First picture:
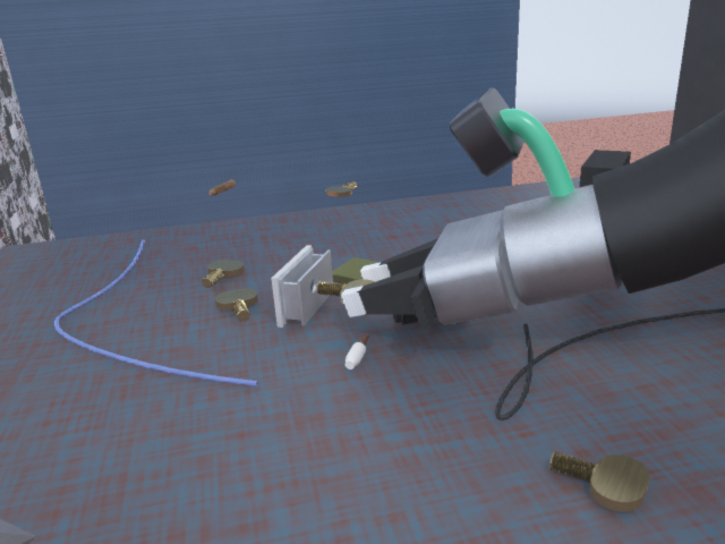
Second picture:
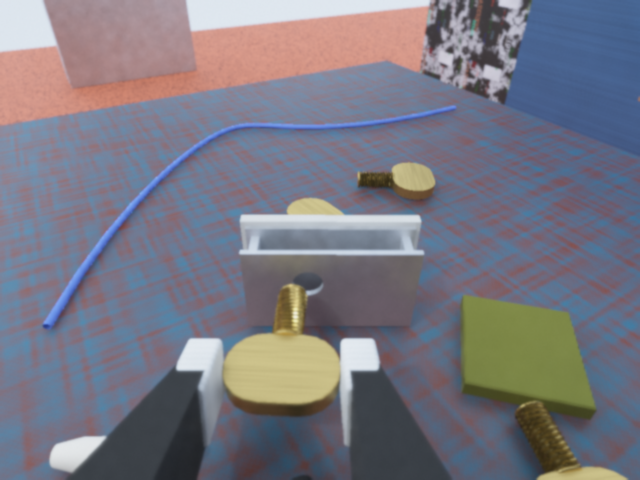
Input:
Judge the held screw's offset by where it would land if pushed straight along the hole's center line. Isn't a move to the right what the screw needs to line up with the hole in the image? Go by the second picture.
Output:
Yes
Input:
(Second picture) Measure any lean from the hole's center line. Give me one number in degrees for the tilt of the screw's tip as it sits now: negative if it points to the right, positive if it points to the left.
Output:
-3°
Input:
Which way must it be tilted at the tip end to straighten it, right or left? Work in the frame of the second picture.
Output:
left
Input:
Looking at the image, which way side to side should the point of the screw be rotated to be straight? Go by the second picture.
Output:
Left
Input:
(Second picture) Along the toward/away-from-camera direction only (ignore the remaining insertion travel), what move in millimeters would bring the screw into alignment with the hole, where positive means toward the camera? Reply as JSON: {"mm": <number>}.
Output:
{"mm": -1.0}
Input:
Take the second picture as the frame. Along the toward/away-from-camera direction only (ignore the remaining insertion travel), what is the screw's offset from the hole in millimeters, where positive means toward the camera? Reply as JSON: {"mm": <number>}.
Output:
{"mm": 1.0}
